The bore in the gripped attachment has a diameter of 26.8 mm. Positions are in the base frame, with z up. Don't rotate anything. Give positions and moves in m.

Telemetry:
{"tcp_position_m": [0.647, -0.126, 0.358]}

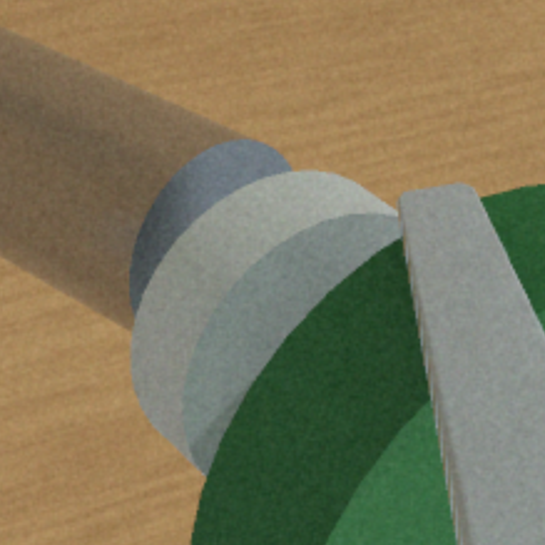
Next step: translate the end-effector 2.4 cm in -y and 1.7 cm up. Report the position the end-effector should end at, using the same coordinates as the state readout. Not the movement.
[0.647, -0.150, 0.375]
